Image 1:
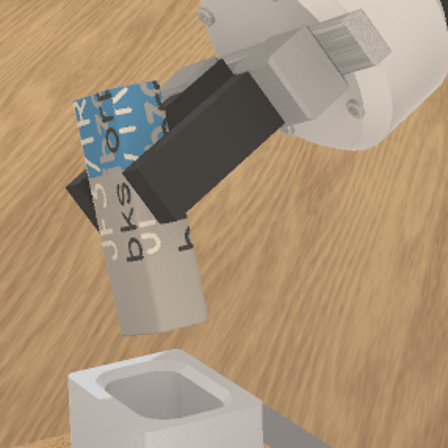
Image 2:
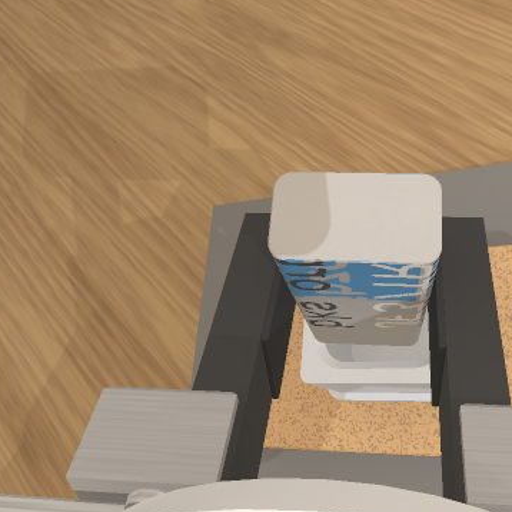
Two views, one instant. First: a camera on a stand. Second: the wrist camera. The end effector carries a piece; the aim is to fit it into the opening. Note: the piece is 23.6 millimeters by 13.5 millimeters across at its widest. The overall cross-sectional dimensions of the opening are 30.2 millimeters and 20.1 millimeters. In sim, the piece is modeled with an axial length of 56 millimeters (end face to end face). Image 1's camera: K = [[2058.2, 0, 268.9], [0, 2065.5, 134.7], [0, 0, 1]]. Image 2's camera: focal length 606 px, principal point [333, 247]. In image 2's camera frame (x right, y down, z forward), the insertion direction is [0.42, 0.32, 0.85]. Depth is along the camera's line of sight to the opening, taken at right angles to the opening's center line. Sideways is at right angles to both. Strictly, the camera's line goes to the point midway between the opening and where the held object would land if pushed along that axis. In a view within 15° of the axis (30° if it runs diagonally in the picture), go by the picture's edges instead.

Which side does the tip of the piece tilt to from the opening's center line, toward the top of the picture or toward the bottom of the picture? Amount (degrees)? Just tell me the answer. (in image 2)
11° down

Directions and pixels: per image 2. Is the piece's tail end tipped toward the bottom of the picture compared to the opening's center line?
No

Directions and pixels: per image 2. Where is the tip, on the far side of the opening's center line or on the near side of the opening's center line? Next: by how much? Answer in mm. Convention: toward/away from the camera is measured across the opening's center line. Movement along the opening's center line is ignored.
3.2 mm to the near side

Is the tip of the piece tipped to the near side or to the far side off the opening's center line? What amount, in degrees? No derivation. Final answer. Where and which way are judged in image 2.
17° to the far side

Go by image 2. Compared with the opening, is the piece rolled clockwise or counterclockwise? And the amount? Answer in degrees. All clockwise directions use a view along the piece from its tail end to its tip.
0°
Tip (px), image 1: [164, 328]
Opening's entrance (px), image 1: [163, 388]
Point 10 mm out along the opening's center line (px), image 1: [162, 348]
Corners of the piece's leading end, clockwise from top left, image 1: [117, 337], [168, 324], [213, 320], [161, 332]
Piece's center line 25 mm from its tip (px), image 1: [142, 223]
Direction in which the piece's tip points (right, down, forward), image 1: [0.21, 0.98, -0.02]
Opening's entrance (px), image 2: [378, 319]
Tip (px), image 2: [366, 315]
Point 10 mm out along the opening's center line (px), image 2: [362, 309]
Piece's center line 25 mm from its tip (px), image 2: [362, 282]
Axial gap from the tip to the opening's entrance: 13.6 mm
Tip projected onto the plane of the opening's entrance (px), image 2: [387, 327]
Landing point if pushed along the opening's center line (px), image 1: [166, 383]
